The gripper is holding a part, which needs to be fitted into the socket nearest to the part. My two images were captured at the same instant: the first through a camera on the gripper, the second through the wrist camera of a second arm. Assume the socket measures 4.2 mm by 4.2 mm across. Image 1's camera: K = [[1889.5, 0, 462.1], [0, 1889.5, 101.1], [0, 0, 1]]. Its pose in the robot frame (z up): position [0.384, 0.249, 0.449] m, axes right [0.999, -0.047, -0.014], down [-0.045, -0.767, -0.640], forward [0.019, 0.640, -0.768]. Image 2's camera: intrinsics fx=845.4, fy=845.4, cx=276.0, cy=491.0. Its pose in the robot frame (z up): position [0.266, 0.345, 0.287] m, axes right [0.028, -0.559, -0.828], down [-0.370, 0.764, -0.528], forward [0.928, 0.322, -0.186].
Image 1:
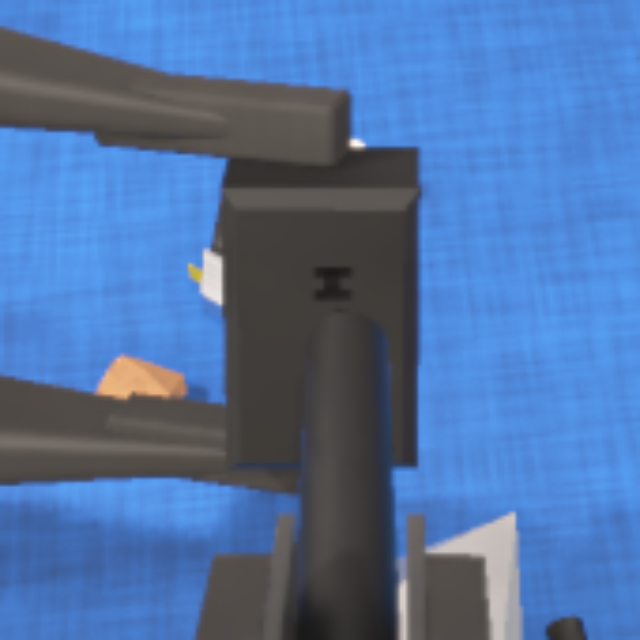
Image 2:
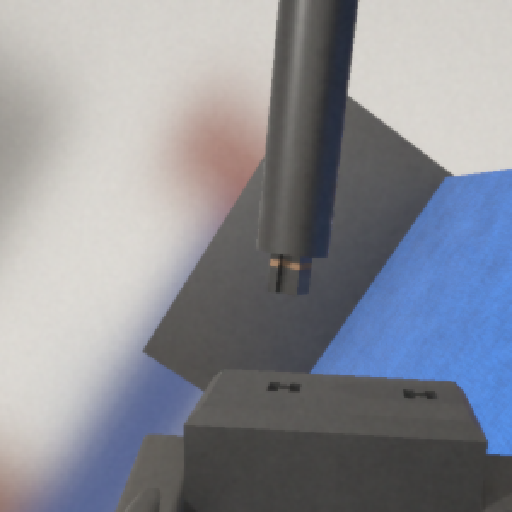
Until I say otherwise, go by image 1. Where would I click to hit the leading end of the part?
[346, 327]
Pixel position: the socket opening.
[332, 283]
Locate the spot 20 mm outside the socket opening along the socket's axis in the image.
[326, 362]
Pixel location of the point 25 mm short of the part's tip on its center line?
[346, 454]
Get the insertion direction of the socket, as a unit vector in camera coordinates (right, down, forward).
[-0.03, -0.31, 0.95]
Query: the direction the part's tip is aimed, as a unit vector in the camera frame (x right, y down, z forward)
[-0.06, -0.37, 0.93]
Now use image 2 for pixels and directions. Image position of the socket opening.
[284, 387]
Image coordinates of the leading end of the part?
[288, 292]
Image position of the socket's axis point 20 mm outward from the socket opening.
[290, 224]
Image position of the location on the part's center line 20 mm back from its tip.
[306, 120]
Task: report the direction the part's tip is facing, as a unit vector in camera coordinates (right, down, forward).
[-0.10, 0.93, 0.35]
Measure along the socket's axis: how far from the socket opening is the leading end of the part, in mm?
11.7 mm
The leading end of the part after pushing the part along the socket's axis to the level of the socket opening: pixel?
[284, 383]
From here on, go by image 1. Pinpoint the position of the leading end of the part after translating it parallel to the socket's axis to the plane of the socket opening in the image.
[349, 283]
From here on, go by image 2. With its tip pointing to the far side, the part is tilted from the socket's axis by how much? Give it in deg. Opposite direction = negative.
-1
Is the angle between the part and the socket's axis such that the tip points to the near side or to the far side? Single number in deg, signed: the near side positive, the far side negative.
1
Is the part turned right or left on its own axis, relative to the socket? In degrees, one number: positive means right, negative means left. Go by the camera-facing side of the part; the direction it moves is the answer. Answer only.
-20
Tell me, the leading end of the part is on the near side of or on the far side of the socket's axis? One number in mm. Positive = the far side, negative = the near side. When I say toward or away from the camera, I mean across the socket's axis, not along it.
1.9
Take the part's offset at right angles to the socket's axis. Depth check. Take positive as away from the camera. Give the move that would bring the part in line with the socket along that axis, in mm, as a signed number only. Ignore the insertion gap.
-1.9
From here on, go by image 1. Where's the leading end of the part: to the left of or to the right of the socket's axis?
Right
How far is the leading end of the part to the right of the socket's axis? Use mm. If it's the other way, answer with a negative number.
1.9
